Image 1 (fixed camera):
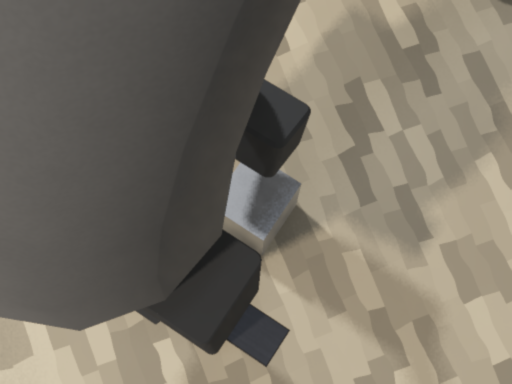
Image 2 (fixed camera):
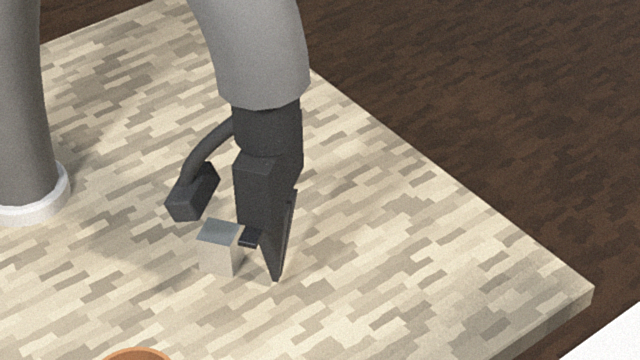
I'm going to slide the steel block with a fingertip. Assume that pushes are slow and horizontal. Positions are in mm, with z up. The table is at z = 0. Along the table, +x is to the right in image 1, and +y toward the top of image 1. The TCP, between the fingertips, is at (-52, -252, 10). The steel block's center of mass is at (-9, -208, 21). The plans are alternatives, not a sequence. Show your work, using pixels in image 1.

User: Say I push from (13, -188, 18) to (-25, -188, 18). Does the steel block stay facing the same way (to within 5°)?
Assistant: Center of mass: (255, 205)
Path: (299, 169) to (225, 168)
Looking along the push, its line passes 20 mm right of the center of mass.
Pushing on the right turns it counterclockwise.
Answer: No

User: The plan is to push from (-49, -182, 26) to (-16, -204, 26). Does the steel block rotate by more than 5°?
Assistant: Center of mass: (255, 205)
Path: (177, 152) to (241, 193)
The line of the push goes through the center of mass.
That leaves almost no lever to turn it.
Answer: No

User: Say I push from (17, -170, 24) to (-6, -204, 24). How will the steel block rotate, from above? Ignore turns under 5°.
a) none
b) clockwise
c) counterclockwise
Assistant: Center of mass: (255, 205)
Path: (305, 131) to (262, 194)
The line of the push goes through the center of mass.
That leaves almost no lever to turn it.
Answer: a

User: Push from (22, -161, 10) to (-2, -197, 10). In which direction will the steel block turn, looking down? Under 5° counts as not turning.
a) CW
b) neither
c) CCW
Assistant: Center of mass: (255, 205)
Path: (312, 125) to (268, 189)
The line of the push goes through the center of mass.
That leaves almost no lever to turn it.
Answer: b
